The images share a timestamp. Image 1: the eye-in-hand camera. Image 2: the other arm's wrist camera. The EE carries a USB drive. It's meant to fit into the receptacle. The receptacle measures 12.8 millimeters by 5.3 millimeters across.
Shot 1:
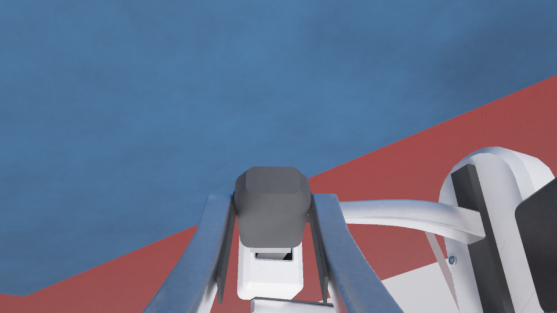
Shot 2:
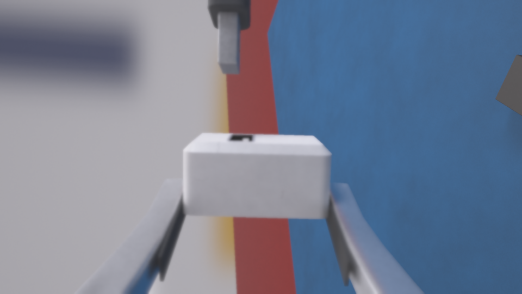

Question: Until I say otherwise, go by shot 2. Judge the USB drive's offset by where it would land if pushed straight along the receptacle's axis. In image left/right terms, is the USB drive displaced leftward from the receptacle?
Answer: Yes
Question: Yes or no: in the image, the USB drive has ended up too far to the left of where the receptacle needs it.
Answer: Yes
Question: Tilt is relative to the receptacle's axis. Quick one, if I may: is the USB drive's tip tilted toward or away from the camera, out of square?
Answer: Toward
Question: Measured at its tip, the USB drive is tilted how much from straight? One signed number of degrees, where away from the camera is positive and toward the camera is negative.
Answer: -10°
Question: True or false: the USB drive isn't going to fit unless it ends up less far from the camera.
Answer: True
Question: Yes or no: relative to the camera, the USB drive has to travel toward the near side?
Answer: Yes
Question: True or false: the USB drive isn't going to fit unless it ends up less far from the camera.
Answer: True
